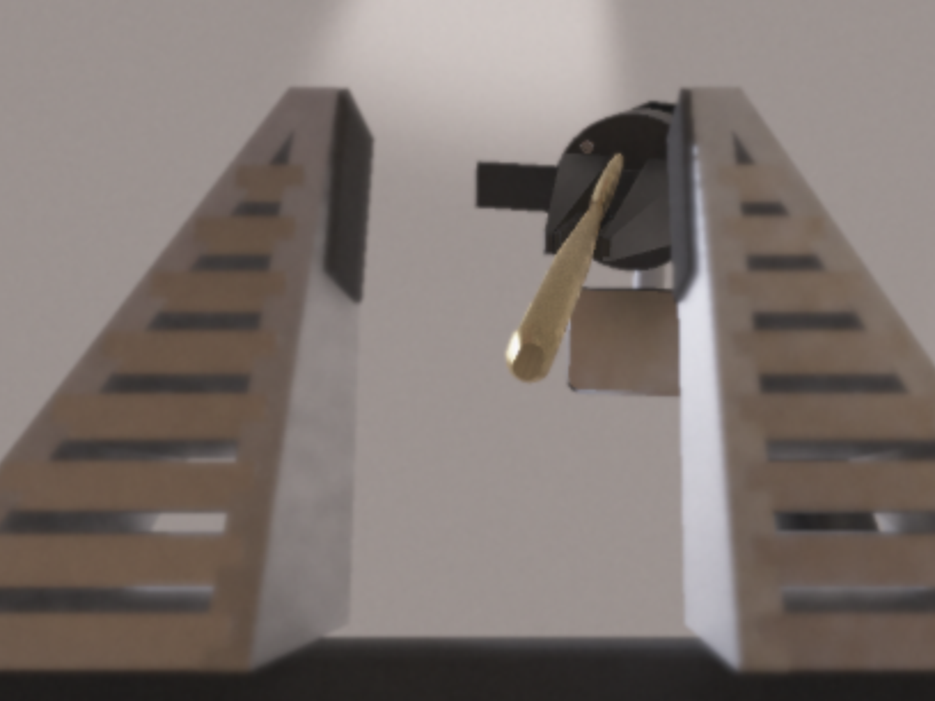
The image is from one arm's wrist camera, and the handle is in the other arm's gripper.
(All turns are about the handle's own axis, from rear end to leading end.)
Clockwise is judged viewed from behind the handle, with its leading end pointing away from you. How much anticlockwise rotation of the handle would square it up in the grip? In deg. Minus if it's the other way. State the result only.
-19.7

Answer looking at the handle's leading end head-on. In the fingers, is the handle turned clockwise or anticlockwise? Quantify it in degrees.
19.7 degrees clockwise

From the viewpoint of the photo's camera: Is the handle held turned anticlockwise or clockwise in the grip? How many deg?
19.7 degrees clockwise

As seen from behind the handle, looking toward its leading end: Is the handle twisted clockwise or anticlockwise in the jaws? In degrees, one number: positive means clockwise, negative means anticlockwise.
-19.7
